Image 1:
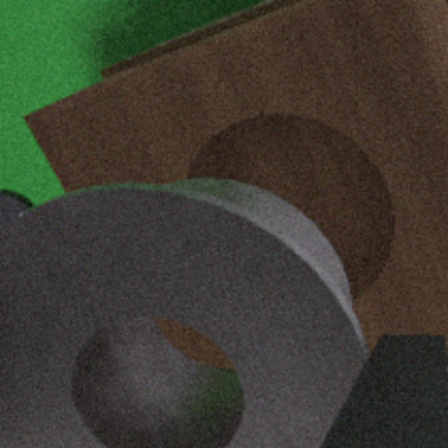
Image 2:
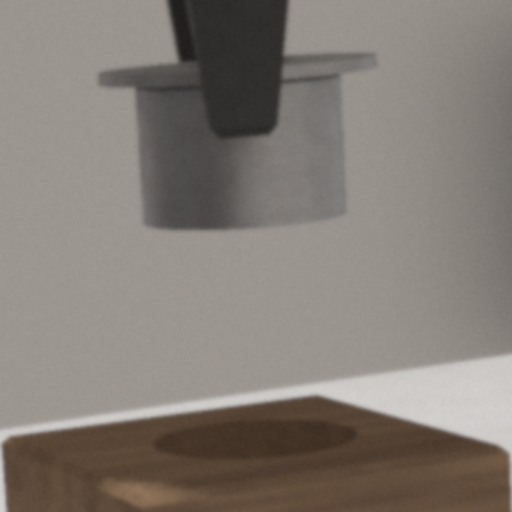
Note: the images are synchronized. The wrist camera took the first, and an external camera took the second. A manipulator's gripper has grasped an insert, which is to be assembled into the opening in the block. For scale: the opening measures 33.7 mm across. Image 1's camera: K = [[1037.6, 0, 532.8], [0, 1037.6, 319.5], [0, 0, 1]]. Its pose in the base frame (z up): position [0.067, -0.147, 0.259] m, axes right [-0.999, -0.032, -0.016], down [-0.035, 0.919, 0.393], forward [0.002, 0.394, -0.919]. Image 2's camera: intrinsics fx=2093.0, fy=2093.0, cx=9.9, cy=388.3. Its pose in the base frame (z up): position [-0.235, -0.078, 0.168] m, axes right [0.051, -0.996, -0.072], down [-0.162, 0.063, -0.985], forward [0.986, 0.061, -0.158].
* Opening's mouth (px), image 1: (288, 219)
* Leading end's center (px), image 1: (221, 305)
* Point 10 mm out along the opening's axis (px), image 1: (273, 239)
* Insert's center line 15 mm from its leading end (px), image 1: (185, 355)
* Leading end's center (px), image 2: (244, 217)
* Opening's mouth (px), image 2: (254, 438)
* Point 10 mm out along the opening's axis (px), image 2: (251, 378)
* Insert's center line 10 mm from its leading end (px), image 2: (241, 155)
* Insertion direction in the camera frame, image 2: [0.07, 0.98, 0.16]
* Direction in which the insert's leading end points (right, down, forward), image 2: [0.07, 0.98, 0.19]
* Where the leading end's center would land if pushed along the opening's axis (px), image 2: (256, 438)
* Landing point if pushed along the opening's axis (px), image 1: (288, 217)

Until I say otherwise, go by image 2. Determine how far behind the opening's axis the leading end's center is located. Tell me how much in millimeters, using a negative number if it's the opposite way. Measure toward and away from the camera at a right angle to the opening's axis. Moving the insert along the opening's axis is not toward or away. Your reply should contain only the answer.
0.0

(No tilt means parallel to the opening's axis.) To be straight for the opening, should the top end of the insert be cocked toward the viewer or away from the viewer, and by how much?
Away from the viewer, 1.6°

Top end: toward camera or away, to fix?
away
